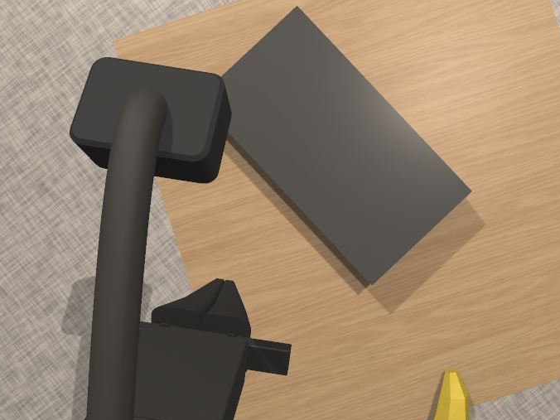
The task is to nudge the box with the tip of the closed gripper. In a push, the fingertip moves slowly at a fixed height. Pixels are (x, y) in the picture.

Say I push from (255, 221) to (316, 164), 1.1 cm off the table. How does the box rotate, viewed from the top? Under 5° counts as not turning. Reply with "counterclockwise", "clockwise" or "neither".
neither
